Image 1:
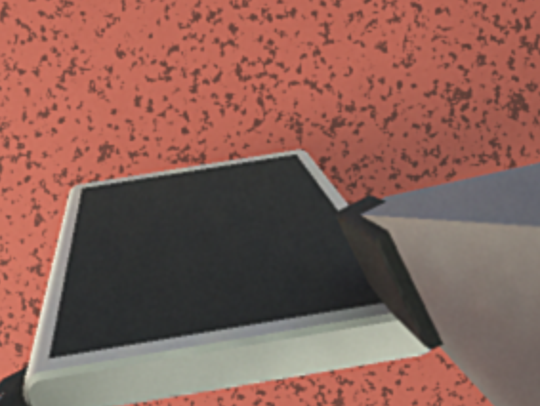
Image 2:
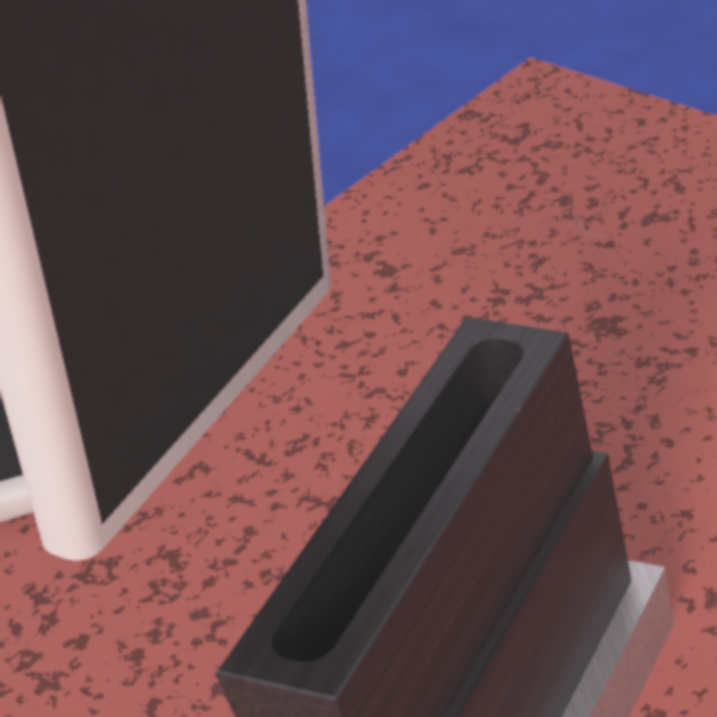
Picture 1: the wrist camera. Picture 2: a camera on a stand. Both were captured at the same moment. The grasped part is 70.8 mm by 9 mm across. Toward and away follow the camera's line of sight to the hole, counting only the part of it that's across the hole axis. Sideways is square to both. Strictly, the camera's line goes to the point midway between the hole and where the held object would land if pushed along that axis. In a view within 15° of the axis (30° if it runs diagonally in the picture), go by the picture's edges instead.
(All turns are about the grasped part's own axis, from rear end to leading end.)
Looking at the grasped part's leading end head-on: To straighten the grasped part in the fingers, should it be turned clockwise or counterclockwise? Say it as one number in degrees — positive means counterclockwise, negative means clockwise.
-18
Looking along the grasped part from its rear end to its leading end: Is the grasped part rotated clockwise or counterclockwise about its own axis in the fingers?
clockwise
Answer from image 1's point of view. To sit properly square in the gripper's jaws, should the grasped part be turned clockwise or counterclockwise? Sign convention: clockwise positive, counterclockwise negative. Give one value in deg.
-18
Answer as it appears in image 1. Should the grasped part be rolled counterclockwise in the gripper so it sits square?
yes
